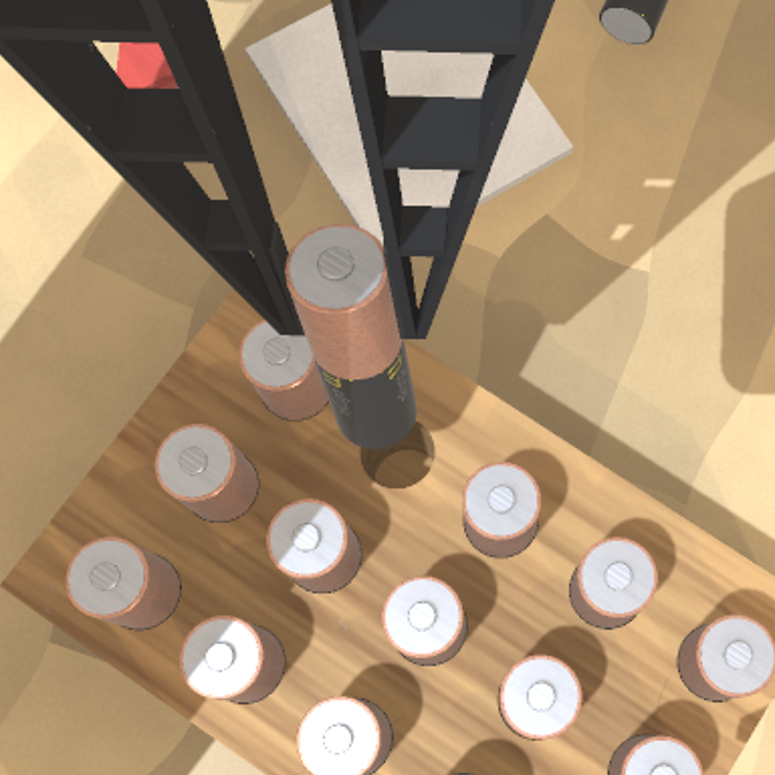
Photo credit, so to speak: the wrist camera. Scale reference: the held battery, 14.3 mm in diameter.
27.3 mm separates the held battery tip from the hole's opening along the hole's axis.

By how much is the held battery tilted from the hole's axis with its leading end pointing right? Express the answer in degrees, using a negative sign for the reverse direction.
1.0
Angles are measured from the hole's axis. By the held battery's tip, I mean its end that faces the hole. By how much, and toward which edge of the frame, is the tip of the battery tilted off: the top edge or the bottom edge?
8.3° toward the bottom edge
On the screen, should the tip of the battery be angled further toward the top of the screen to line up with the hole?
Yes
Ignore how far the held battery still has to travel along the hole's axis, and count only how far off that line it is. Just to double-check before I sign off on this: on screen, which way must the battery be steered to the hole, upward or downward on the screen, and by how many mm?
Downward, 0.8 mm
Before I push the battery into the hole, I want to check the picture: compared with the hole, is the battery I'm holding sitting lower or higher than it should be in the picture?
higher
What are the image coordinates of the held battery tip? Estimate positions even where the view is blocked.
(376, 412)
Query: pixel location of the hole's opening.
(397, 452)
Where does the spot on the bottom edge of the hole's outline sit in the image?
(396, 488)
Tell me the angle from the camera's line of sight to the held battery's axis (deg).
24.5
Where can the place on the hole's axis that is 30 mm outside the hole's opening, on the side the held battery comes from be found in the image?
(383, 412)
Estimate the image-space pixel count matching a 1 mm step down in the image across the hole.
4.9
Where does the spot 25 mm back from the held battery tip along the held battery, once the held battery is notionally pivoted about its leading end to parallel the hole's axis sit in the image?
(360, 370)
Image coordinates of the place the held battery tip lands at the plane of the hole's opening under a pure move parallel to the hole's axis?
(390, 448)
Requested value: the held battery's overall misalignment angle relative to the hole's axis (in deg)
8.3
